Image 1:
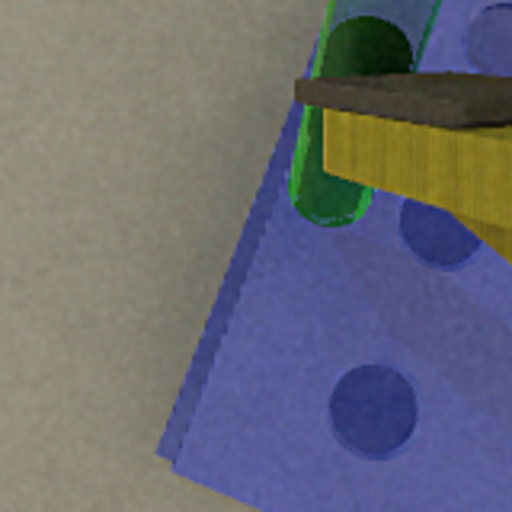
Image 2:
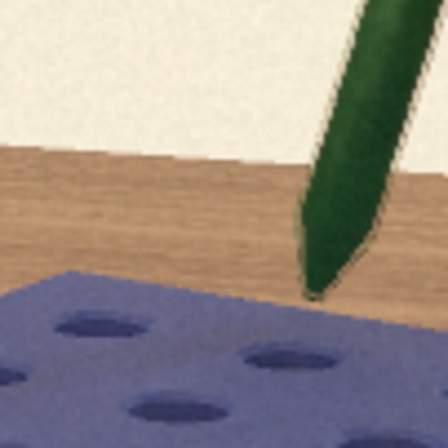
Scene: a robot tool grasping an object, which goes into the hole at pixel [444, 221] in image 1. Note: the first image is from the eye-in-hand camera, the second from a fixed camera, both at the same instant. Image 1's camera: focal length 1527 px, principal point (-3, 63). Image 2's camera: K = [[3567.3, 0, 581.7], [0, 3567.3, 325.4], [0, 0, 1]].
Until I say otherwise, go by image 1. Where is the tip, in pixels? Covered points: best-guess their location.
(322, 214)

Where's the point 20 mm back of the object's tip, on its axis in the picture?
(345, 136)

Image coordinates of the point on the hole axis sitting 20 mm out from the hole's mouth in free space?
(497, 200)

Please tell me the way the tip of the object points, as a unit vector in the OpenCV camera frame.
[0.09, 0.44, 0.89]

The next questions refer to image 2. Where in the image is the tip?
(311, 299)

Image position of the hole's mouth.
(291, 356)

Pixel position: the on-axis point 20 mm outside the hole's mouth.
(297, 141)

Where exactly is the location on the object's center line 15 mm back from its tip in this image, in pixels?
(358, 149)

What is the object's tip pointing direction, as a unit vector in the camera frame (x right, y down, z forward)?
[-0.31, 0.93, 0.20]

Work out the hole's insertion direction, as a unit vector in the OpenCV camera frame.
[-0.05, 0.97, 0.25]

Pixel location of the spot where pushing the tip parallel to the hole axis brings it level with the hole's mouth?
(311, 322)

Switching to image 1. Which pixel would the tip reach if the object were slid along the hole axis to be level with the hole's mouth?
(319, 216)

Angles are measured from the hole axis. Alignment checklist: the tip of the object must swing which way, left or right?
left

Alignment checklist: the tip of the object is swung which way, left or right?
right

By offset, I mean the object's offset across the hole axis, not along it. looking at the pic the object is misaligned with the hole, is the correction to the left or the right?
to the right

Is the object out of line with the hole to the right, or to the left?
left

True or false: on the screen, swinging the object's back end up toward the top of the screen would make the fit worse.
True

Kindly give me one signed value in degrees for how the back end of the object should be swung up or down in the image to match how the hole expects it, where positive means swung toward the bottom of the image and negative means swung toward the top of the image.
+15°

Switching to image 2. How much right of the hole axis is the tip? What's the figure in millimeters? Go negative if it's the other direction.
+1.7

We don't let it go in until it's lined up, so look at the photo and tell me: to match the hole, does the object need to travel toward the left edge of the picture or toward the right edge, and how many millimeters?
Toward the left edge, 1.7 mm
